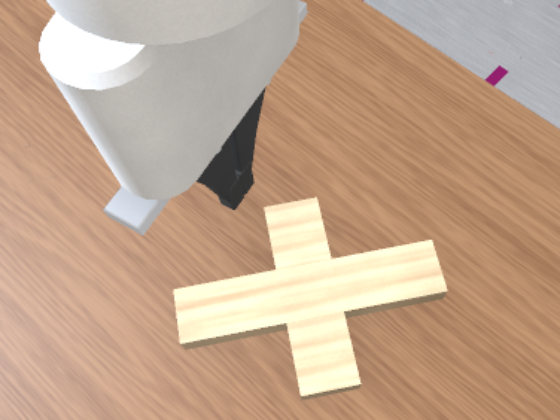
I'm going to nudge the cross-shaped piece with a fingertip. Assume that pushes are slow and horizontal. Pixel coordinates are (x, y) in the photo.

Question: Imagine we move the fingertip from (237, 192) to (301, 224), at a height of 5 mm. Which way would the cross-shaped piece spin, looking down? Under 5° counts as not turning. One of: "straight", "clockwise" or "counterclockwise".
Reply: clockwise
